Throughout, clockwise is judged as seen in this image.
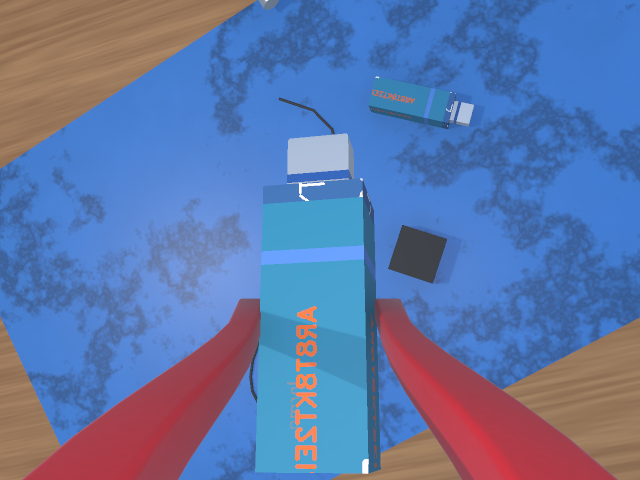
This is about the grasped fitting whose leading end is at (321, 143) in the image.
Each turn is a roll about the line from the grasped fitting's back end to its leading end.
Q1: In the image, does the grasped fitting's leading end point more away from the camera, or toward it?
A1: Away
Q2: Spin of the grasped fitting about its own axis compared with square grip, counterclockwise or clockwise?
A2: Counterclockwise
